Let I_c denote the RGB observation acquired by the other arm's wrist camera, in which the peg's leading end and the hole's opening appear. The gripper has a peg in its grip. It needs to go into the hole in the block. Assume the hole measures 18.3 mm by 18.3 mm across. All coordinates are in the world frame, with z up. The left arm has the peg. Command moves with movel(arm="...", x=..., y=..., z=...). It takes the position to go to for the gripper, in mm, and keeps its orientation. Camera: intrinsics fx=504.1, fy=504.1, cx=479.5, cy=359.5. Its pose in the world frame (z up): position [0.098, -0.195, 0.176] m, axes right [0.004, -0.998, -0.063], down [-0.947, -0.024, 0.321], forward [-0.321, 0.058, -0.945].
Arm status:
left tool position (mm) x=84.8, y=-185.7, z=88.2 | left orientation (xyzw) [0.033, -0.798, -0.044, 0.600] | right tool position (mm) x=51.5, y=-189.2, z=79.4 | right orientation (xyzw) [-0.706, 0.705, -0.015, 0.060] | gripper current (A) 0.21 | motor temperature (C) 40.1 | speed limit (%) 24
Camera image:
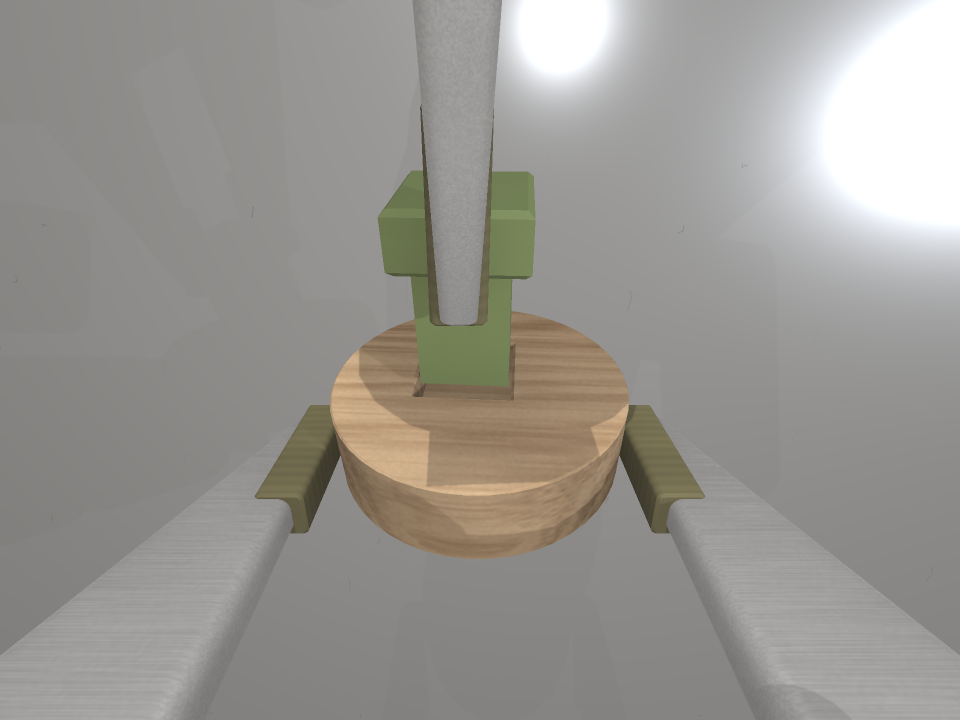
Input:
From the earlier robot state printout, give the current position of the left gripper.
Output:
x=84.8, y=-185.7, z=88.2
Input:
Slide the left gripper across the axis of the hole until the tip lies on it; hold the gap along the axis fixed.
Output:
movel(arm="left", x=84.8, y=-185.1, z=88.1)
